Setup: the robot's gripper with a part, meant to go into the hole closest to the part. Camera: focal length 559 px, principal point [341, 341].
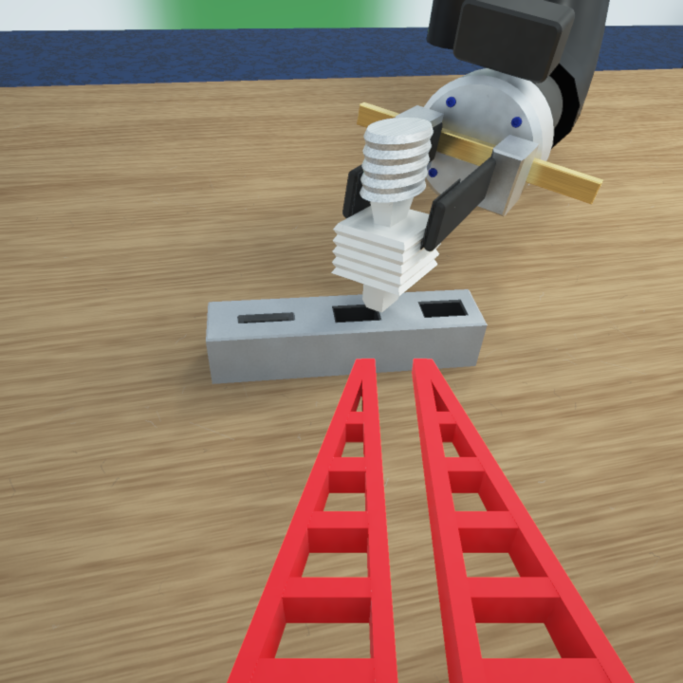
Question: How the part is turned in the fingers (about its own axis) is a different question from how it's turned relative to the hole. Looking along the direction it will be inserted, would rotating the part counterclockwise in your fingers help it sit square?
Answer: Yes

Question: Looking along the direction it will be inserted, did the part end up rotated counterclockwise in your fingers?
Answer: No

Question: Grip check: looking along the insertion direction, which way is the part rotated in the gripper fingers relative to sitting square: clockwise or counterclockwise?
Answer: Clockwise

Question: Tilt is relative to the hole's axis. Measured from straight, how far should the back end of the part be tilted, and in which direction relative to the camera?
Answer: 7.7°, toward the camera

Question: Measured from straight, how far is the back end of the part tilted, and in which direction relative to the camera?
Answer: 7.7°, away from the camera

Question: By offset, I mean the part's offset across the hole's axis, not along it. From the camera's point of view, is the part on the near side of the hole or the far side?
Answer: The far side.

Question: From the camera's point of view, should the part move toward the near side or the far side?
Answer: Toward the near side.

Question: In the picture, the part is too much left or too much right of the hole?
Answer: Too much right

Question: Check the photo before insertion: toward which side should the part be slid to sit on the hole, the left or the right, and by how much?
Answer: The left, 10.7 mm

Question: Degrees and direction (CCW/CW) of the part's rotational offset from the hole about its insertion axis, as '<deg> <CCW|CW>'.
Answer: 48.8 CCW

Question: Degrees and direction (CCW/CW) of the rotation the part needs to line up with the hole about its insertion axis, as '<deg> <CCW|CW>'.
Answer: 48.8 CW

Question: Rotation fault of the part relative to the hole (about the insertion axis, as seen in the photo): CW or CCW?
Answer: CCW
